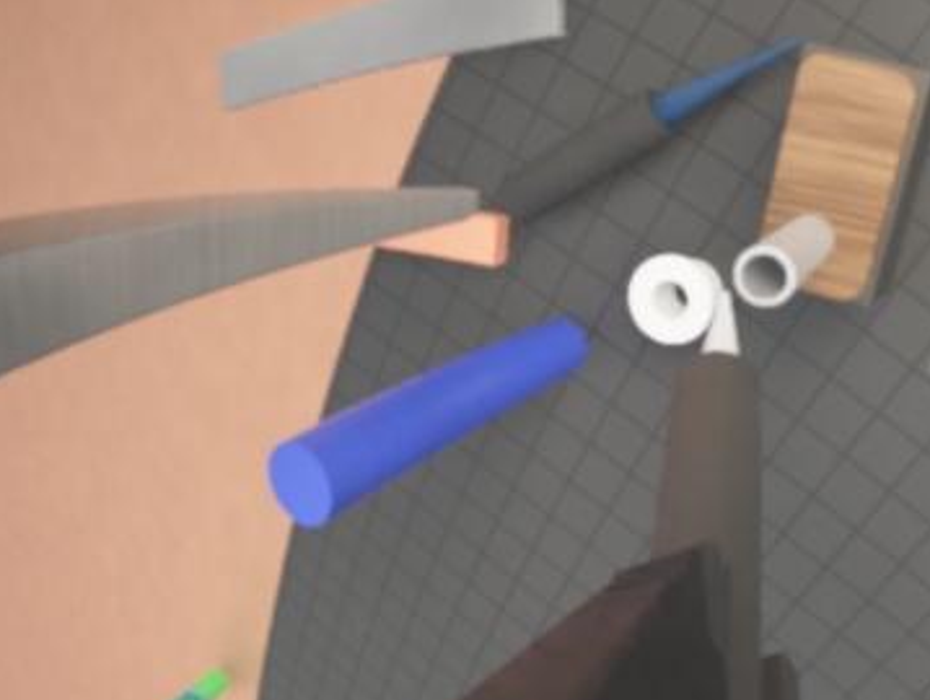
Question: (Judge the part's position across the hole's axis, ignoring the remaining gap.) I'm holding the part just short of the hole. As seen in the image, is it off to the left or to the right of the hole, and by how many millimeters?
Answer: To the left, 2.6 mm

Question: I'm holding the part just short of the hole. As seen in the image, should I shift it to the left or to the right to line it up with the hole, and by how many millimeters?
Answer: To the right, 2.6 mm

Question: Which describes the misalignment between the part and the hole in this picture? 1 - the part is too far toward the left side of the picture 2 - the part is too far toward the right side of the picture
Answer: 1

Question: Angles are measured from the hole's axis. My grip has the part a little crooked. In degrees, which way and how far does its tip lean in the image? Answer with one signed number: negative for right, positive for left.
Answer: 12°

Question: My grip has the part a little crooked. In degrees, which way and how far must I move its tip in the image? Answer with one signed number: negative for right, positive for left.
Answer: -12°

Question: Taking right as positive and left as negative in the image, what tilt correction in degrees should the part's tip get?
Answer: 12°

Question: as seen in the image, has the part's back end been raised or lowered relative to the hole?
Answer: it's been lowered.

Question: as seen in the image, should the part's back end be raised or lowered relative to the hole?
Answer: it should be raised.
